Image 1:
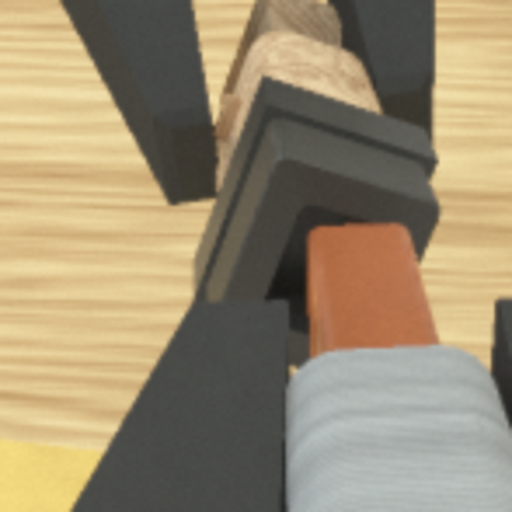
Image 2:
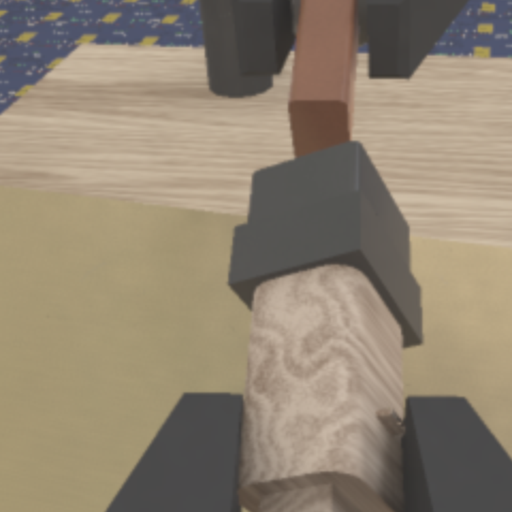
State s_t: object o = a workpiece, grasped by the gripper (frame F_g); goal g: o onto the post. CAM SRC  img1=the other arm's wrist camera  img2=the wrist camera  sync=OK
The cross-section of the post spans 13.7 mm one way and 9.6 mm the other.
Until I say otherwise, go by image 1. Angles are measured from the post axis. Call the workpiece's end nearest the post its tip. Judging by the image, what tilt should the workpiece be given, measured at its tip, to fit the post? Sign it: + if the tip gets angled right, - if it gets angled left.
-2°

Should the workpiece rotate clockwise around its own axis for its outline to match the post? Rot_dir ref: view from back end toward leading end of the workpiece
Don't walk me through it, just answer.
Yes

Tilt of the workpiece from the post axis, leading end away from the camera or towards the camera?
Away

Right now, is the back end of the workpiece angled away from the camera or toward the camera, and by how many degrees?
Toward the camera, 2 degrees

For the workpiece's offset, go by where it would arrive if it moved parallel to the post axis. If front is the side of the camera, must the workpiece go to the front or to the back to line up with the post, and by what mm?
To the front, 2.8 mm.

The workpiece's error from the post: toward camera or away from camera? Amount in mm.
Away from camera, 2.8 mm.

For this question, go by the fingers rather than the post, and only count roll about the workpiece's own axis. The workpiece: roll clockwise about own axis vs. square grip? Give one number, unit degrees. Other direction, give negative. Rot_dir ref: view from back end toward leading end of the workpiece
-28
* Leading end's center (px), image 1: (324, 275)
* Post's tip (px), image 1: (359, 292)
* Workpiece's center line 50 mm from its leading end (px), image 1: (292, 119)
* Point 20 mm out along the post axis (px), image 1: (346, 218)
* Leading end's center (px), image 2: (333, 201)
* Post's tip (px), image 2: (320, 131)
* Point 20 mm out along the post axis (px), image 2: (310, 226)
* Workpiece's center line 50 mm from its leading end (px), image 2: (323, 493)
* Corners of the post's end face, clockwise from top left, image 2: (286, 100), (347, 100), (351, 161), (294, 160)
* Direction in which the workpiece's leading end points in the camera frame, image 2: [0.02, -0.81, 0.59]
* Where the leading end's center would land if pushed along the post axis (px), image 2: (337, 145)
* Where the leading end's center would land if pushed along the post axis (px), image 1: (330, 324)

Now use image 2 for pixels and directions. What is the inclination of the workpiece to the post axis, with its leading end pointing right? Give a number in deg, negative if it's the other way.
-2

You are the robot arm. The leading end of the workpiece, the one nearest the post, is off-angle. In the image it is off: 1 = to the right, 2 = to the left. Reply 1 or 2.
2
